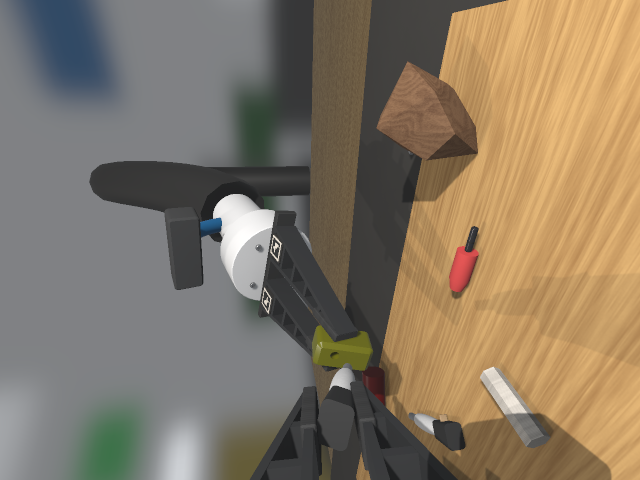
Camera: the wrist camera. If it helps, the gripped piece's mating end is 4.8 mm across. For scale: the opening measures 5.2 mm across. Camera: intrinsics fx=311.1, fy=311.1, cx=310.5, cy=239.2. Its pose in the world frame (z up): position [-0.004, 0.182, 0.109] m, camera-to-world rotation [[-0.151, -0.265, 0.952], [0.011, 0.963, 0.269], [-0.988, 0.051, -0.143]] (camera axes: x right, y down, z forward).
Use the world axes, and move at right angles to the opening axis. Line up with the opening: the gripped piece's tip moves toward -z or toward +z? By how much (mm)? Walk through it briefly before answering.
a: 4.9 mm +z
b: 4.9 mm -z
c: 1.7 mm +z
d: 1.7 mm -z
Move to the right ≈ -5.5 mm, along [-0.14, -0.15, -0.98]
Move further from the camera ≈ 2.8 mm, along [0.11, 0.98, -0.17]
z: -5.5 × -0.98 + 2.8 × -0.17 = 4.9 mm
Final answer: a
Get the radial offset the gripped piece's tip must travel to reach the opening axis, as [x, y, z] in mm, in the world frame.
[1.1, 3.5, 4.9]
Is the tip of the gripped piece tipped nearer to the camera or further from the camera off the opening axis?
further
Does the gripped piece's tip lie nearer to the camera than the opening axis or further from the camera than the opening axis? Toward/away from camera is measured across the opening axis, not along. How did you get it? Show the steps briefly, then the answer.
Tip at [347, 368], opening at [334, 355]
Gap along the axis ≈ 12.4 mm
Pushed straight in, it lands at [344, 350]
Its miss has a component of 3.9 px nearer to the camera
Scale that way ≈ 1.41 px/mm
Offset = 3.9 / 1.41 = 2.8 mm
Final answer: nearer
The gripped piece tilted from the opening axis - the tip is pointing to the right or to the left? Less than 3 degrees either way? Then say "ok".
right
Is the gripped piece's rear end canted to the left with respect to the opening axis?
yes
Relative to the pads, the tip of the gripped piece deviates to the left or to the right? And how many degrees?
9 degrees right
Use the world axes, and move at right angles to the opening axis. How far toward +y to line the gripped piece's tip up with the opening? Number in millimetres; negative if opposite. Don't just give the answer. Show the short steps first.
Move to the right ≈ -5.5 mm, along [-0.14, -0.15, -0.98]
Move further from the camera ≈ 2.8 mm, along [0.11, 0.98, -0.17]
y: -5.5 × -0.15 + 2.8 × 0.98 = 3.6 mm
Final answer: 3.6
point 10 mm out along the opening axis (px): [336, 369]
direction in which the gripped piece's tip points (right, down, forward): [0.18, 0.11, 0.98]
